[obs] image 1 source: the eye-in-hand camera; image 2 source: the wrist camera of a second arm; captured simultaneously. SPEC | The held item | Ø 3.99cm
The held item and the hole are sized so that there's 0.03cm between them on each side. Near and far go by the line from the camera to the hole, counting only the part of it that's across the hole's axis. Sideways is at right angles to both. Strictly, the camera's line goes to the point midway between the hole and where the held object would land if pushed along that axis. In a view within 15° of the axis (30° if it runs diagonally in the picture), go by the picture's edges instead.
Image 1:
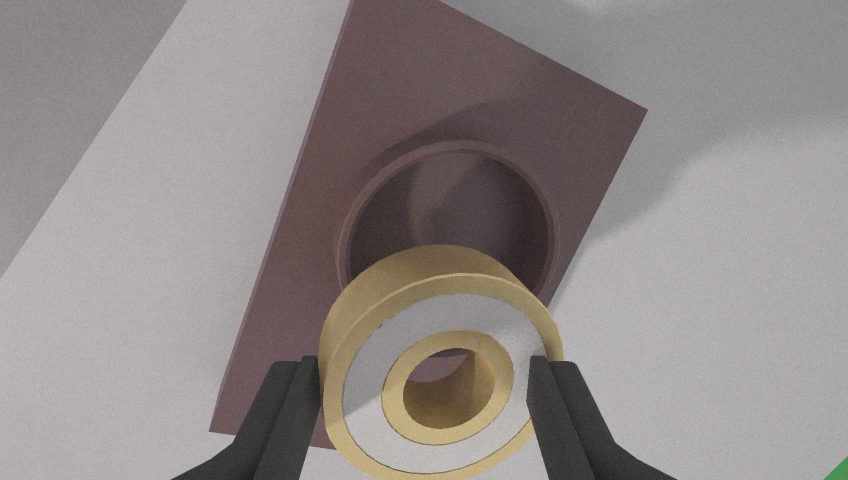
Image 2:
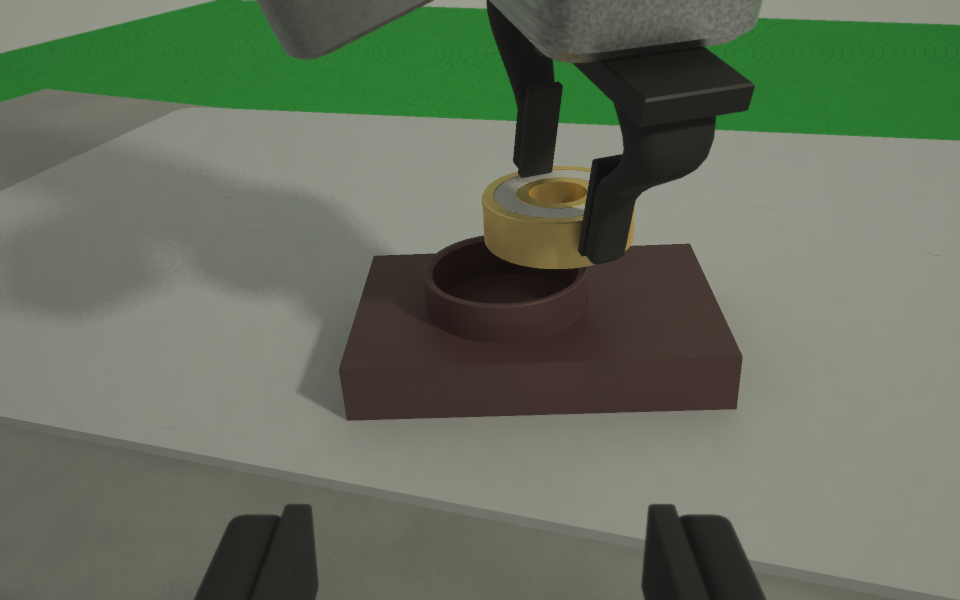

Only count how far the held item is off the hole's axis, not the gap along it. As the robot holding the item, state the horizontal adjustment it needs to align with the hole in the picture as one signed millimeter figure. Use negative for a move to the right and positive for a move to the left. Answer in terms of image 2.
+14.8 mm

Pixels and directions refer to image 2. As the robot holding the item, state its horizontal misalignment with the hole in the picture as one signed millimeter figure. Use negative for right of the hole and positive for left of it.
-14.8 mm

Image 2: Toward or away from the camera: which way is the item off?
Toward the camera

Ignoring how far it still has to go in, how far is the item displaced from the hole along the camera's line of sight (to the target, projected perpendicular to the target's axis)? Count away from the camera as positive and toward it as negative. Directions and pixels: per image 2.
-1.4 mm
